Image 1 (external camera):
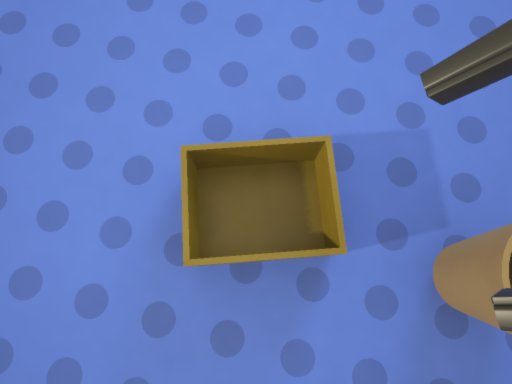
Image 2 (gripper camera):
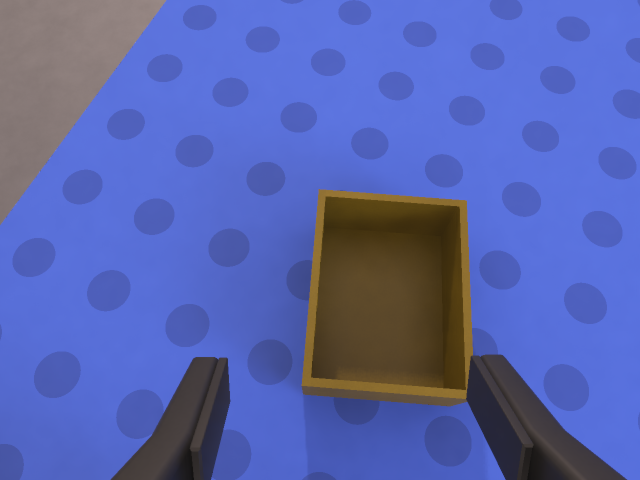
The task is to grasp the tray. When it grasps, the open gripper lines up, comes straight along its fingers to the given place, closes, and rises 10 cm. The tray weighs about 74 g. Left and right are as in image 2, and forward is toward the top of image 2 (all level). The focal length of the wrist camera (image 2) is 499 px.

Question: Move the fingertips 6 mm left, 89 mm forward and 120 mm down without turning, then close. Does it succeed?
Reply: Yes
